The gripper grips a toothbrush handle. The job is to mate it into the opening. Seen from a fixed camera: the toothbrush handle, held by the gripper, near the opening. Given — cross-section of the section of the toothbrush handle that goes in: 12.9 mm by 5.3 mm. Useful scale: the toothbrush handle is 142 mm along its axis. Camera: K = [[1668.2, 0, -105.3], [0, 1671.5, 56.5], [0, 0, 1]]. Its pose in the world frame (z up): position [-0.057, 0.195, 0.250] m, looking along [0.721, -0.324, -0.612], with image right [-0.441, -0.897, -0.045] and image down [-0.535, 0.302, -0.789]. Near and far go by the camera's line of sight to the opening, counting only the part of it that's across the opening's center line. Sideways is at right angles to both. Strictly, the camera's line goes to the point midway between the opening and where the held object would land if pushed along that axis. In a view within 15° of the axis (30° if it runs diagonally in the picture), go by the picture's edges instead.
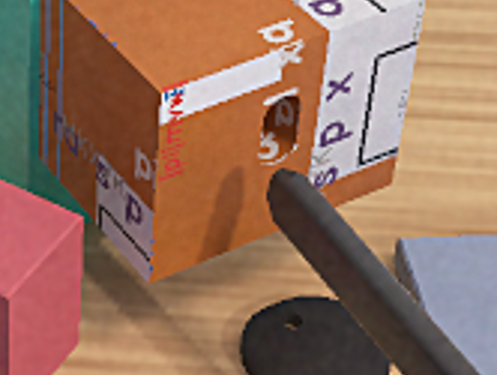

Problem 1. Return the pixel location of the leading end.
(275, 183)
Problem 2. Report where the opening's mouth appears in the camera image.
(280, 130)
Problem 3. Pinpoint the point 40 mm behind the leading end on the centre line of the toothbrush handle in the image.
(421, 352)
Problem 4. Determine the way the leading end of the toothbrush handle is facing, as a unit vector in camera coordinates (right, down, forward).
[-0.45, -0.64, 0.62]
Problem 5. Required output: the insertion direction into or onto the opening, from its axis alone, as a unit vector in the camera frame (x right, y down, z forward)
[-0.44, -0.53, 0.72]
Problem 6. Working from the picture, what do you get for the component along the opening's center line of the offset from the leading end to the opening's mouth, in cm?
0.89 cm
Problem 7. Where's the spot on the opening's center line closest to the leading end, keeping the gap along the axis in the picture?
(310, 158)
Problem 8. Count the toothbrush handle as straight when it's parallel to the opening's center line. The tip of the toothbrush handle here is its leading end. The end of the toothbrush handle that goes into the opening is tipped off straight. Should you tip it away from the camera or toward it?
away
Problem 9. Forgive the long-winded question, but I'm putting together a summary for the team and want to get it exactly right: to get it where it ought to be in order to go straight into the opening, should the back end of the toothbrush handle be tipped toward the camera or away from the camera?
Toward
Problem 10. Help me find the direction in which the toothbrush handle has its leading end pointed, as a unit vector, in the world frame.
[0.99, 0.01, 0.15]
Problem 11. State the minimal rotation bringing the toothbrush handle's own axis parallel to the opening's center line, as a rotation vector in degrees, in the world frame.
[0, 9, -1]
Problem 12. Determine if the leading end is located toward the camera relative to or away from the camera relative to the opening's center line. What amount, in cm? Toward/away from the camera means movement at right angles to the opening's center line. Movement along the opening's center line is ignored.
toward, 0.23 cm
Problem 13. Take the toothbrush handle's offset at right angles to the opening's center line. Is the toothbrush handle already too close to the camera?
Yes
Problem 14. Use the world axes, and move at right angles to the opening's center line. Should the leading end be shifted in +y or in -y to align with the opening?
-y
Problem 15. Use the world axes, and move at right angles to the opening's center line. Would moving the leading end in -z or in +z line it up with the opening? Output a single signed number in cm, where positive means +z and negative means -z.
+0.26
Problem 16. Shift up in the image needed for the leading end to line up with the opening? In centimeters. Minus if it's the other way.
+0.73
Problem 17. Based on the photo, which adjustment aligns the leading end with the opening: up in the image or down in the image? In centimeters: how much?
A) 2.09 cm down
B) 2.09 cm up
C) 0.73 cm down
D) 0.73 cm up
D
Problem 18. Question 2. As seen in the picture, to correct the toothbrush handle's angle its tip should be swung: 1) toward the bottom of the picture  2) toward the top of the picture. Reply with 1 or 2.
1
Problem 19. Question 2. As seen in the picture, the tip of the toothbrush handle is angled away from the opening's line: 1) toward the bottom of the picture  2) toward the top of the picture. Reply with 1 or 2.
2
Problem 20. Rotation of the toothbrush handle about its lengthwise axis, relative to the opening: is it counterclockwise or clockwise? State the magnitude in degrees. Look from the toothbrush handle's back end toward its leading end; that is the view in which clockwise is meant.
0°
